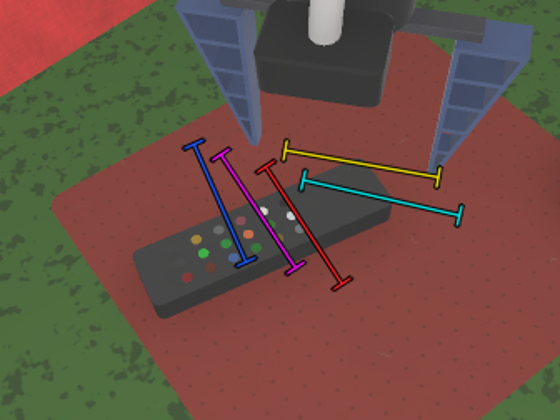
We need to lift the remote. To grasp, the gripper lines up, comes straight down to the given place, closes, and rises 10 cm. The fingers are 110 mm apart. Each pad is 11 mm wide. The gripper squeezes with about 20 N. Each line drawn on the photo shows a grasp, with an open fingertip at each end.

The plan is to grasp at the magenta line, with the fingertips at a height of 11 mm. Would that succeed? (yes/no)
yes
